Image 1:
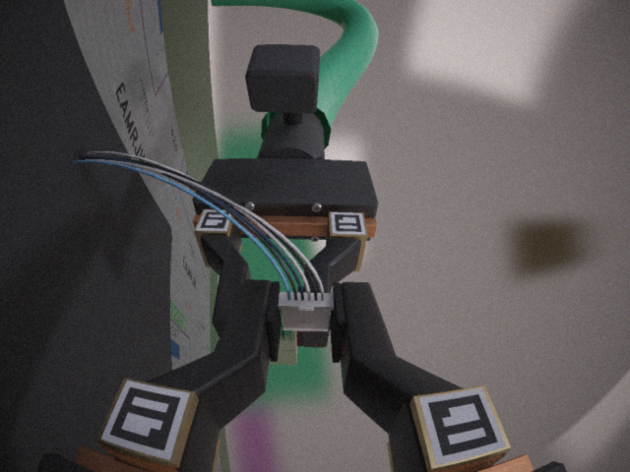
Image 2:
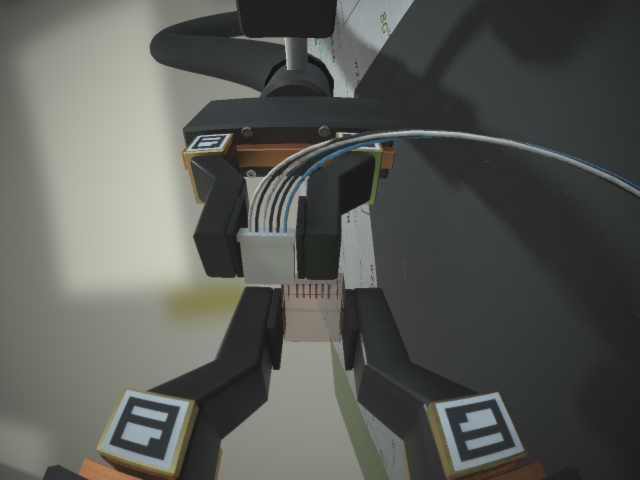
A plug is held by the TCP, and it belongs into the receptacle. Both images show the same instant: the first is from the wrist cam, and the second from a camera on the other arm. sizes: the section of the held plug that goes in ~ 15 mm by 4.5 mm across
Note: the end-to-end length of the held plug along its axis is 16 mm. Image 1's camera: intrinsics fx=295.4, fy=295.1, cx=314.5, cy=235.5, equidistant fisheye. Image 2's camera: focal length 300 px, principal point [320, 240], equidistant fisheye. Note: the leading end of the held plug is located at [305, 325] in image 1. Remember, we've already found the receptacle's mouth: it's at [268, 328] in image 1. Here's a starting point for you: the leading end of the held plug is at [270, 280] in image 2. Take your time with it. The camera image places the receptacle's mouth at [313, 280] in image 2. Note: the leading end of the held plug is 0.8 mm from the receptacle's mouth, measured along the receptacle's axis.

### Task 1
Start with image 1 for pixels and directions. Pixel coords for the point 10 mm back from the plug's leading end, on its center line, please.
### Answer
[306, 310]
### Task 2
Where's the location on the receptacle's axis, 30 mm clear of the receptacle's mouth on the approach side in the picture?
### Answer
[258, 274]
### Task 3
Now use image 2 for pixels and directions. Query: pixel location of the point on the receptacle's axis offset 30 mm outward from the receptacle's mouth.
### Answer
[314, 186]
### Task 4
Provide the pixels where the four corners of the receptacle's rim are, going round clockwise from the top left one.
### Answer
[288, 276], [337, 276], [338, 285], [287, 285]
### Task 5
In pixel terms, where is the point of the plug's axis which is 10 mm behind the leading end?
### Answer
[268, 252]
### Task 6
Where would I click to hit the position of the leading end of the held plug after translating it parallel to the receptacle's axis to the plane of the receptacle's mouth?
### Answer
[270, 282]
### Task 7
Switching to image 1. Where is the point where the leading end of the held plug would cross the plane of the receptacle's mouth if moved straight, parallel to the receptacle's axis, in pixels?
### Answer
[305, 326]
